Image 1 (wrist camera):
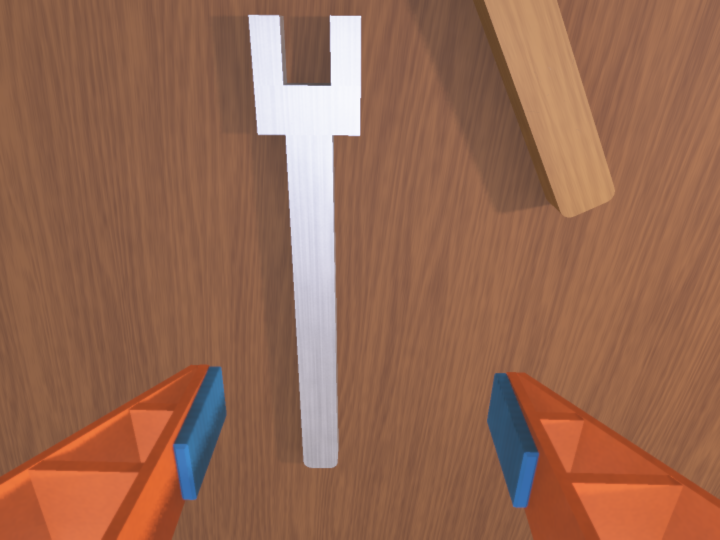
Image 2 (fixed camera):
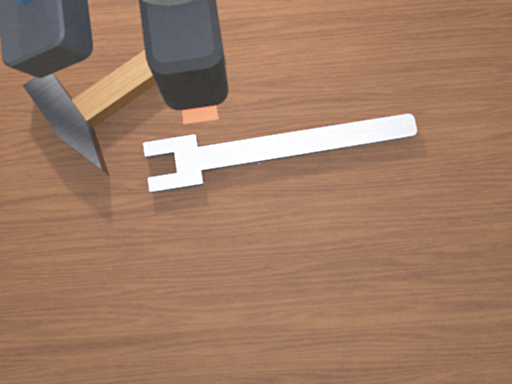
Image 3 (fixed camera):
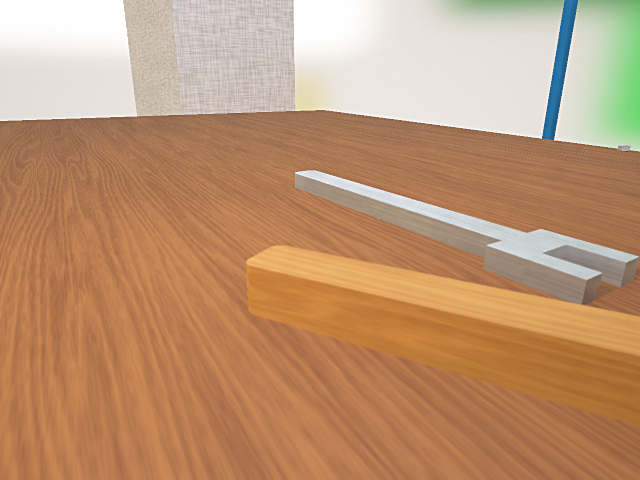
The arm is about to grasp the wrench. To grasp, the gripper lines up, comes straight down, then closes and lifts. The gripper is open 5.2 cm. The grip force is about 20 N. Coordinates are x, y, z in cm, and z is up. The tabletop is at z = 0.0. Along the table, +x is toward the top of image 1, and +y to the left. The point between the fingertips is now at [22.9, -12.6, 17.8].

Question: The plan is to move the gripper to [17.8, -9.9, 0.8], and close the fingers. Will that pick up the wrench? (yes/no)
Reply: yes

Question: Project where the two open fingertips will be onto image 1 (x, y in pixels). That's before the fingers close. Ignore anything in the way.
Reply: [264, 262] and [360, 265]
